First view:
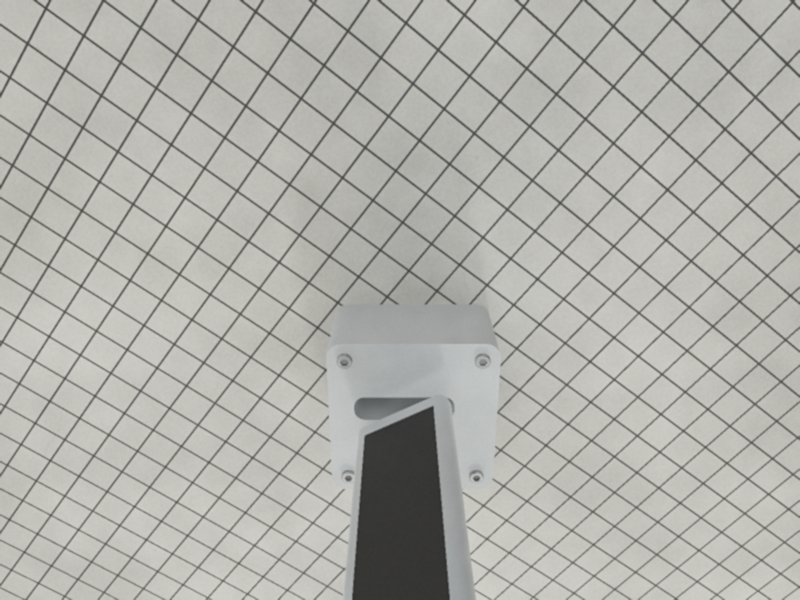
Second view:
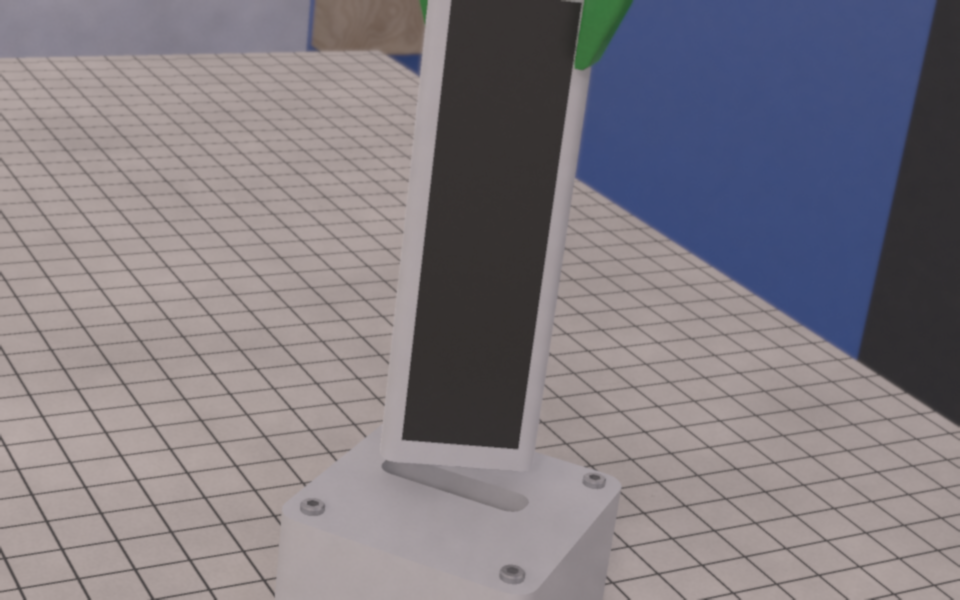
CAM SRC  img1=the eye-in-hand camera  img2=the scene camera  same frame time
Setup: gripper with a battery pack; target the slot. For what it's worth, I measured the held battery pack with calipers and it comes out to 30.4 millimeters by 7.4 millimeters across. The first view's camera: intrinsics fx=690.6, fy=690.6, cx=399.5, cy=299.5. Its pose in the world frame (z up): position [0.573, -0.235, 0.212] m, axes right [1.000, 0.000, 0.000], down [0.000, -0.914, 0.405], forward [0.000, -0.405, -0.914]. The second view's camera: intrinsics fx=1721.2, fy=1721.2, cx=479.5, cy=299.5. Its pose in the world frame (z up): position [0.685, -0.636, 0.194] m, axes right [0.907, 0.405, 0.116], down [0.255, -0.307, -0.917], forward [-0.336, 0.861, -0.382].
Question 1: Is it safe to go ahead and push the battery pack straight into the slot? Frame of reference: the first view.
No. Roll the battery pack 27.2 degrees clockwise, as seen from its rear end. Then guide it straight in.

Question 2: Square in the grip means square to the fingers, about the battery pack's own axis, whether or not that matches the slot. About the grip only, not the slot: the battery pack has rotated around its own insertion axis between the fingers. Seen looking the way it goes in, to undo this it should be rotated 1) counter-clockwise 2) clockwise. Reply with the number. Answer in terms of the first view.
2

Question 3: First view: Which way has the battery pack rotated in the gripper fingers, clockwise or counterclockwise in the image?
Counterclockwise
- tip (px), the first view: (404, 420)
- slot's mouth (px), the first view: (404, 408)
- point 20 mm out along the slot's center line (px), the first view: (404, 447)
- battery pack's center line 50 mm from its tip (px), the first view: (405, 539)
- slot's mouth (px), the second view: (454, 483)
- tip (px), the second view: (456, 458)
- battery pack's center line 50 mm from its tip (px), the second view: (486, 223)
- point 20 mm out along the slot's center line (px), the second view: (465, 393)
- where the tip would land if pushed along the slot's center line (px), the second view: (453, 484)
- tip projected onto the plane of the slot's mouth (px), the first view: (404, 409)

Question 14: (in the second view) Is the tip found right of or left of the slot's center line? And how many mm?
0 mm
